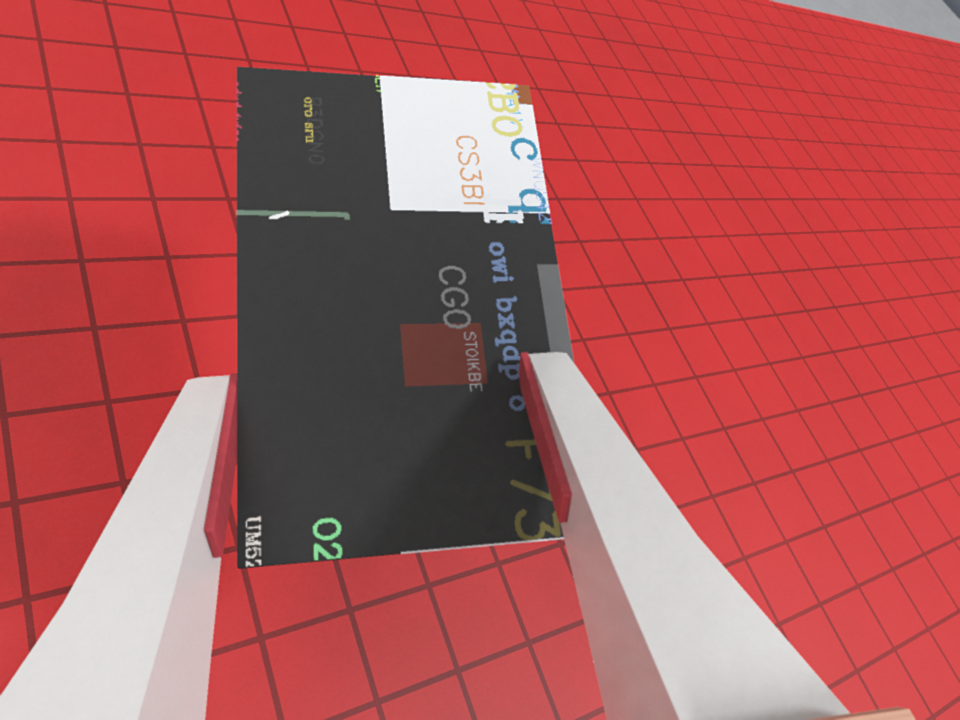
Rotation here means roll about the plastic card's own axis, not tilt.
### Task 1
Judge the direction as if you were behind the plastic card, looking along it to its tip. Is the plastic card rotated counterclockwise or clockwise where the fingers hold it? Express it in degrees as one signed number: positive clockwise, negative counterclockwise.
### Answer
7.1

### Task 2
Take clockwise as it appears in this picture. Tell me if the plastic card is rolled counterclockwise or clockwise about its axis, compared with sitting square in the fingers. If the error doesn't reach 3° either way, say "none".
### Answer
clockwise

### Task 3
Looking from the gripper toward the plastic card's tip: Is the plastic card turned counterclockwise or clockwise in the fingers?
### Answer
clockwise

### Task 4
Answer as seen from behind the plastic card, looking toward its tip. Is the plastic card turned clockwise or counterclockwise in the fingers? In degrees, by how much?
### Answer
7.1° clockwise
